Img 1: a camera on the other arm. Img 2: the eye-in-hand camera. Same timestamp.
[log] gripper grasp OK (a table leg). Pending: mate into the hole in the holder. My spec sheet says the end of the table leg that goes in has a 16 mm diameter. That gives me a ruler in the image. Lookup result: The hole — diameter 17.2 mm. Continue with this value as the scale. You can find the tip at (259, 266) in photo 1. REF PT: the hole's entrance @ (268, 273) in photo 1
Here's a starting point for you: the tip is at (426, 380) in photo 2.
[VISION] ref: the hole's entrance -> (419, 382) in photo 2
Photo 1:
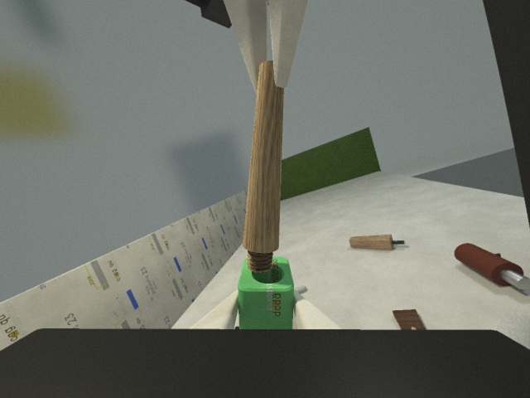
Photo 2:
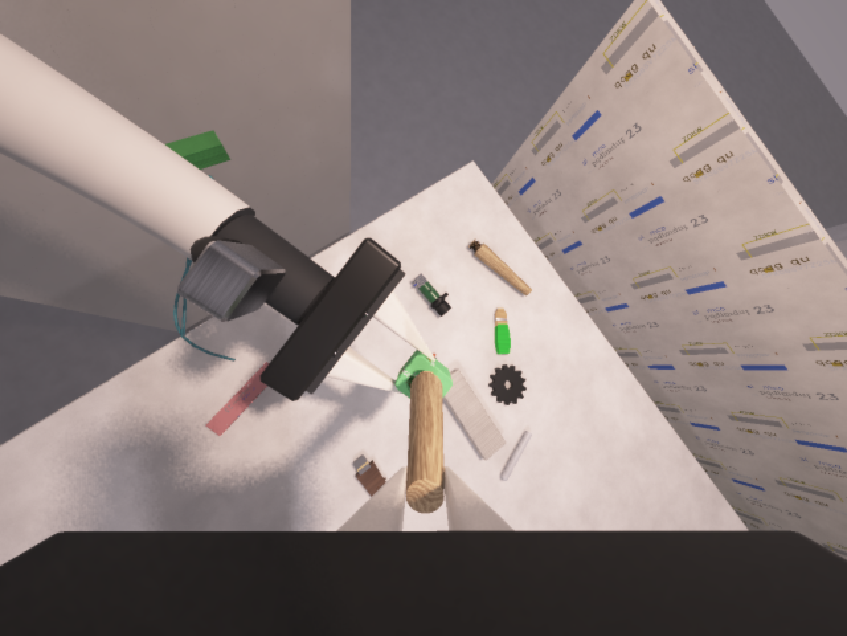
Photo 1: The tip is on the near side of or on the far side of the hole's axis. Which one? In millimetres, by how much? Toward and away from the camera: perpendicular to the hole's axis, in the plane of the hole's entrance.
3 mm to the far side
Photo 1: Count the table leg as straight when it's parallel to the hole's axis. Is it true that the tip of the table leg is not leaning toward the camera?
No
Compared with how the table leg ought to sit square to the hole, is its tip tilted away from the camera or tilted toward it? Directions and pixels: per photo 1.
Toward it
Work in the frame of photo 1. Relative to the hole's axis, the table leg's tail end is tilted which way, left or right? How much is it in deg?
4 deg right
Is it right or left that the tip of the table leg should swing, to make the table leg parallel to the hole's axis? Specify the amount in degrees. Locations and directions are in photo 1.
4 deg right
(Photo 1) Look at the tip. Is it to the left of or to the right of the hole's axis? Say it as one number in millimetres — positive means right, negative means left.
-5
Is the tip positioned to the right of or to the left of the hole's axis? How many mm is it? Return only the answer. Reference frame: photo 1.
5 mm left
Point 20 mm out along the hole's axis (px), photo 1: (268, 242)
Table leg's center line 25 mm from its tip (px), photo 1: (262, 227)
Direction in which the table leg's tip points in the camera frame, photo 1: [-0.06, 0.99, 0.14]
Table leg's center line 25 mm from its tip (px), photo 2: (426, 394)
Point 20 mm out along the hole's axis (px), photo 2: (418, 391)
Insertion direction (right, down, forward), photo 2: [0.01, -0.07, 1.00]
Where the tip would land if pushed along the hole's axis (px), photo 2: (426, 379)
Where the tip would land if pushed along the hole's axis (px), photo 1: (259, 270)
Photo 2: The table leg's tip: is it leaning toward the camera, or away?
toward
